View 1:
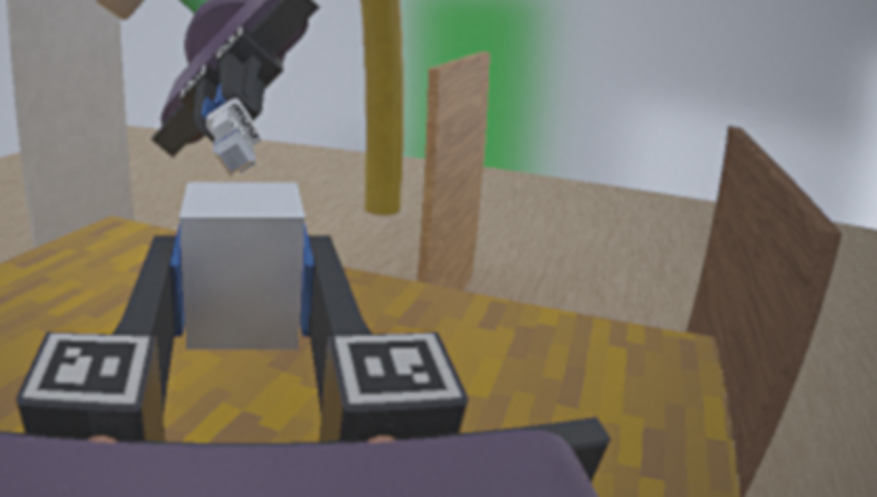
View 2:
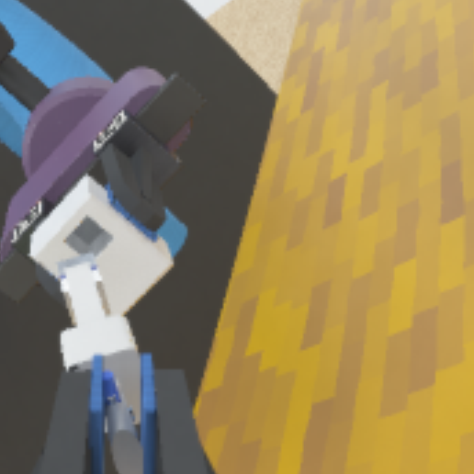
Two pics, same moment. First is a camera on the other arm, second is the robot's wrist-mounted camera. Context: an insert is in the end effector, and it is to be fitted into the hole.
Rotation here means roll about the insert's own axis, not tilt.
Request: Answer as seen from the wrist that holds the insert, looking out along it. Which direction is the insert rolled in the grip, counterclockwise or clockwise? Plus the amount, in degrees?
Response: Counterclockwise, 13.3 degrees
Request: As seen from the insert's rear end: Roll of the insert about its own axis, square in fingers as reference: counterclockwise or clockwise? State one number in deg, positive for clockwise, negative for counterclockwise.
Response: -13.3
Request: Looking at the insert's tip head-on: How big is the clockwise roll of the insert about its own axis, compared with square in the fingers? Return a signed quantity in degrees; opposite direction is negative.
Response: +13.3
